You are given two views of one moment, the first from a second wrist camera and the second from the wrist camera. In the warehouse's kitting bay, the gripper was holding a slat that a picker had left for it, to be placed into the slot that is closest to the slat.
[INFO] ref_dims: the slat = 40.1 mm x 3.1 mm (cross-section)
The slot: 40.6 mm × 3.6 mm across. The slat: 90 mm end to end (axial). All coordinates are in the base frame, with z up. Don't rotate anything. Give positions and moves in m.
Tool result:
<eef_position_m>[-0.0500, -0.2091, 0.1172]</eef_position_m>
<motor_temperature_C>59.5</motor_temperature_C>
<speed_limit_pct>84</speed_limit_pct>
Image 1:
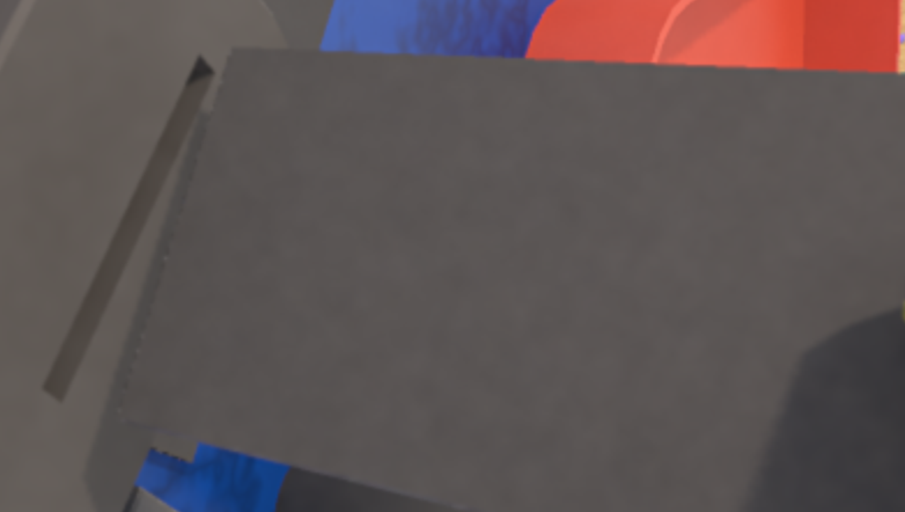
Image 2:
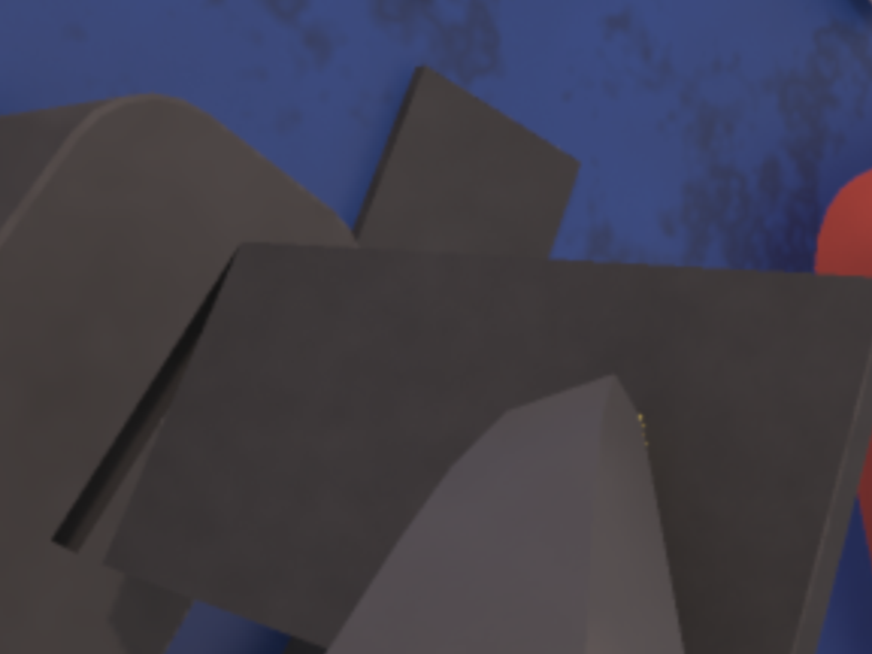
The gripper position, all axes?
[-0.0500, -0.2091, 0.1172]
